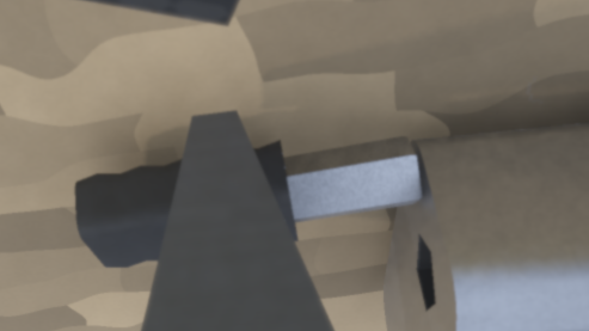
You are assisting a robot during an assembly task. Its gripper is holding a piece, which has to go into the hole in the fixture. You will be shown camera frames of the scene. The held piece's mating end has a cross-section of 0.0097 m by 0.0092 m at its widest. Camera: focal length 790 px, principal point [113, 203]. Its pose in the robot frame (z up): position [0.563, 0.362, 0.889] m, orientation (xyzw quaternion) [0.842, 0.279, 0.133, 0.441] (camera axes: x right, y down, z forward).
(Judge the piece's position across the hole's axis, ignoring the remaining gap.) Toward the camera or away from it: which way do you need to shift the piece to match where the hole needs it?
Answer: Away

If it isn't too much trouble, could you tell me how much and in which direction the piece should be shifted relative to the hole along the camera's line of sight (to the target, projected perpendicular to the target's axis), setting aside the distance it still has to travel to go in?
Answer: 2.5 mm away from the camera

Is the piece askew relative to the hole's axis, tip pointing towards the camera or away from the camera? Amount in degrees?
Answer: towards, 4°

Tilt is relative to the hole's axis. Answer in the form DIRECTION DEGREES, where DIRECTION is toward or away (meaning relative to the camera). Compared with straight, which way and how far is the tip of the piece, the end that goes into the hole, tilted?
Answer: toward 4

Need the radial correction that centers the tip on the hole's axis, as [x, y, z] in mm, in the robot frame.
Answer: [7.0, -6.6, 10.6]

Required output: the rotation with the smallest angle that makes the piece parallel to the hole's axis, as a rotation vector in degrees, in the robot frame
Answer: [1, -1, -5]

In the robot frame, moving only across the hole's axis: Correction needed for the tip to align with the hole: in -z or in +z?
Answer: +z

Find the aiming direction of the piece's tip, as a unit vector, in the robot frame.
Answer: [0.61, 0.79, -0.03]

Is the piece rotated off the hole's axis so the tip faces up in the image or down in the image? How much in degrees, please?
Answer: up, 4°

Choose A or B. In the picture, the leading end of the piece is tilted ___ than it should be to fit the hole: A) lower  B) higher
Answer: B

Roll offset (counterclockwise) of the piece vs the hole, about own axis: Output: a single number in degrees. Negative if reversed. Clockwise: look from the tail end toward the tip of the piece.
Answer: -10

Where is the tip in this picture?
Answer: [414, 171]

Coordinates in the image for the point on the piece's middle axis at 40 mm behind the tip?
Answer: [130, 219]

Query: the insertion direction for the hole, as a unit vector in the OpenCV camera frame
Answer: [0.98, -0.09, -0.17]

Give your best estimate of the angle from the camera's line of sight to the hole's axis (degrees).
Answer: 79°

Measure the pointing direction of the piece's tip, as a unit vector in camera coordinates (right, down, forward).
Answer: [0.96, -0.17, -0.22]

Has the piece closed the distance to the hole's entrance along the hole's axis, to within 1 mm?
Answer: yes

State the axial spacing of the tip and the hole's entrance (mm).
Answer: 0.6 mm

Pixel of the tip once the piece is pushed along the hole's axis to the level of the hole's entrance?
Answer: [418, 171]

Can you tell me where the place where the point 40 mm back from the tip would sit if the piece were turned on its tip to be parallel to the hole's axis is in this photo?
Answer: [124, 198]

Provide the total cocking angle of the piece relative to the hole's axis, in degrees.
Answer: 6°
